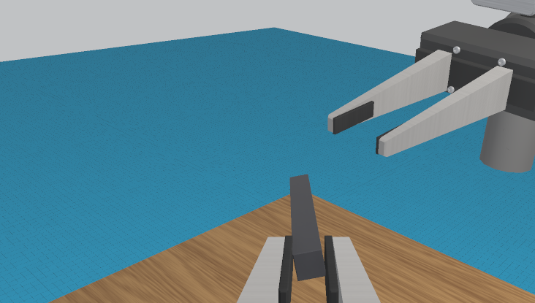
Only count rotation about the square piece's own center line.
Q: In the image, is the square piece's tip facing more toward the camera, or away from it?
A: away
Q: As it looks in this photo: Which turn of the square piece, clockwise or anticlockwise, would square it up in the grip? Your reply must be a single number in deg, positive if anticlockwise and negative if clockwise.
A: -10
